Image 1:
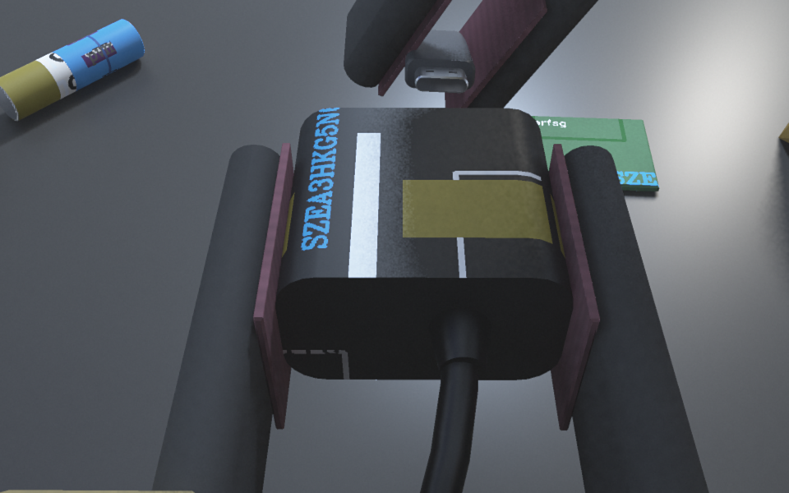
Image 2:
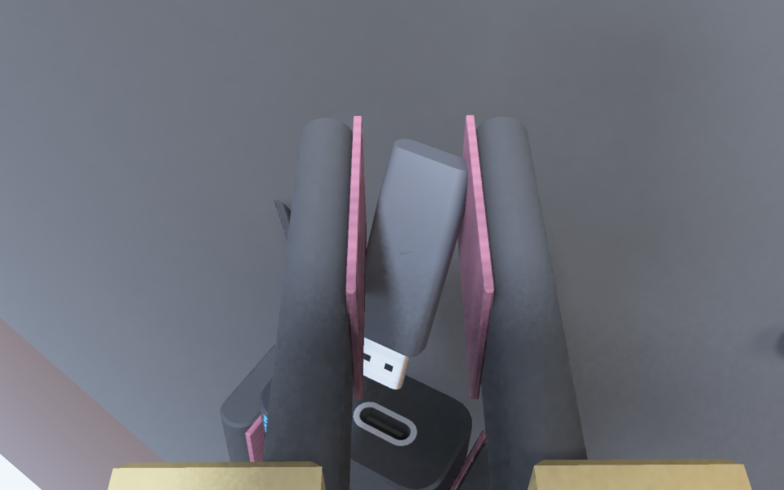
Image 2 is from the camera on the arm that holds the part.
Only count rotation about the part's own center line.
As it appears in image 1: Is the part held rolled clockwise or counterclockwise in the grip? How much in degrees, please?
Counterclockwise, 25 degrees
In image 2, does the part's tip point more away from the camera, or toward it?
Away
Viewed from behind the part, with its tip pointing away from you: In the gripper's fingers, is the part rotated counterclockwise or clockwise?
Clockwise
